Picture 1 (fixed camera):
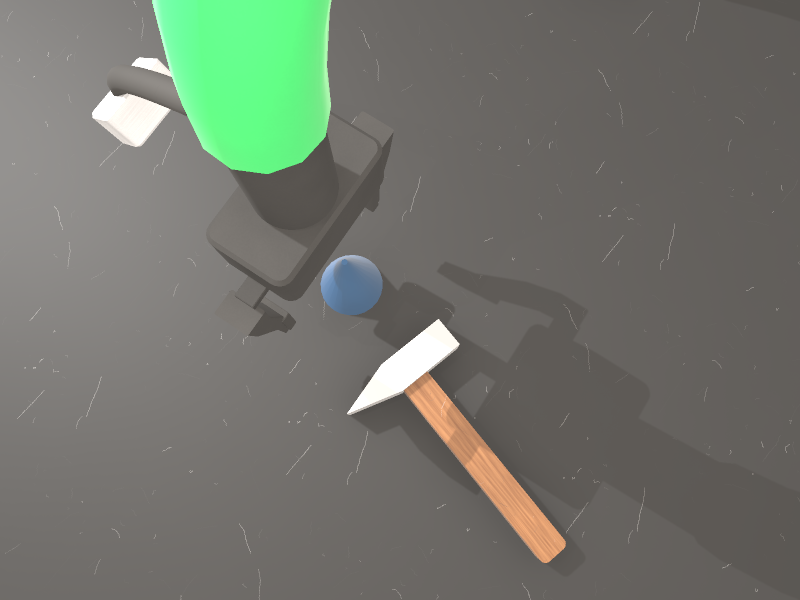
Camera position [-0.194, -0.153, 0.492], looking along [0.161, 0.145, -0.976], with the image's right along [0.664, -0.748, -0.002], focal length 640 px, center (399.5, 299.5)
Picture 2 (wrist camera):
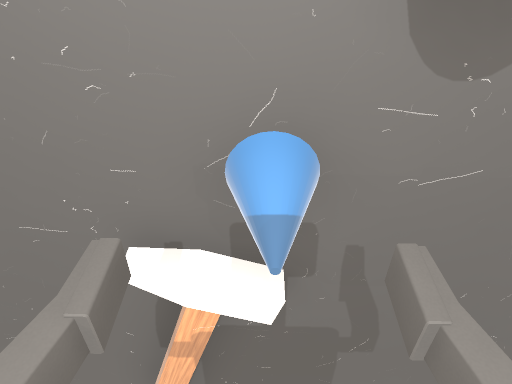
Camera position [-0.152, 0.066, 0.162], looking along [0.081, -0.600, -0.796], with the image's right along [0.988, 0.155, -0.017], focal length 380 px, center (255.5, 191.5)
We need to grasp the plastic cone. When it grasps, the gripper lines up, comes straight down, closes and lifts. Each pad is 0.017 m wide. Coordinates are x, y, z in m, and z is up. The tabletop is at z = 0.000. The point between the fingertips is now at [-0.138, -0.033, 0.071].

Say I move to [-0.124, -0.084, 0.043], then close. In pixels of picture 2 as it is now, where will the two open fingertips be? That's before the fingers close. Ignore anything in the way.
[175, 290] and [363, 293]

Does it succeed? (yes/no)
no
